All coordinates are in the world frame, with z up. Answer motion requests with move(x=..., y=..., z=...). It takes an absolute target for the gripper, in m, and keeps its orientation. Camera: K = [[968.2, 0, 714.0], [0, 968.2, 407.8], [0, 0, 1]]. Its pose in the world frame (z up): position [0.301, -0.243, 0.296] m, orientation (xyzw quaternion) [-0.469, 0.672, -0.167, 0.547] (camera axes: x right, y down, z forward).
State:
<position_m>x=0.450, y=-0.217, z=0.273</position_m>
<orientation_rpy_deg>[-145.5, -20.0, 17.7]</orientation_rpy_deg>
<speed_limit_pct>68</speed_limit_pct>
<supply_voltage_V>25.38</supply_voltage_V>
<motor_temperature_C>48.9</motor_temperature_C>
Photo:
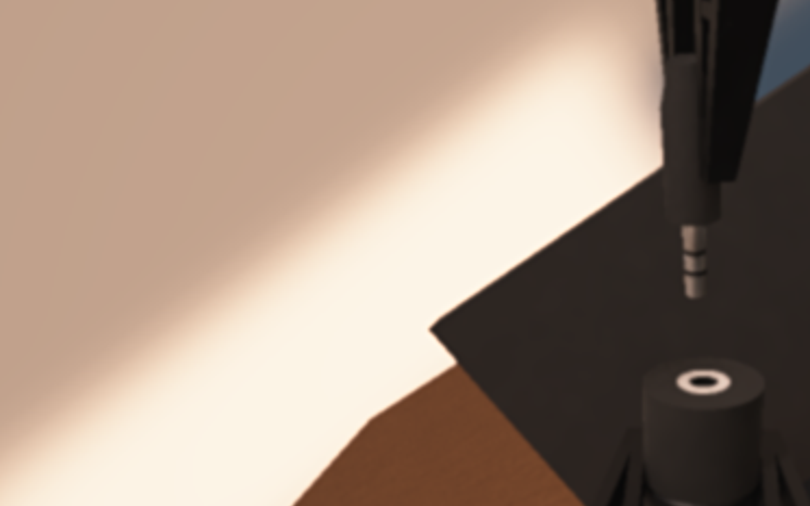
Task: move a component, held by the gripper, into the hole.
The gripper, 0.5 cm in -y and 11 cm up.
move(x=0.450, y=-0.222, z=0.383)

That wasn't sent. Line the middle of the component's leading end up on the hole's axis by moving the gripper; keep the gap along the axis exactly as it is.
move(x=0.423, y=-0.219, z=0.272)

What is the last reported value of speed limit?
68%
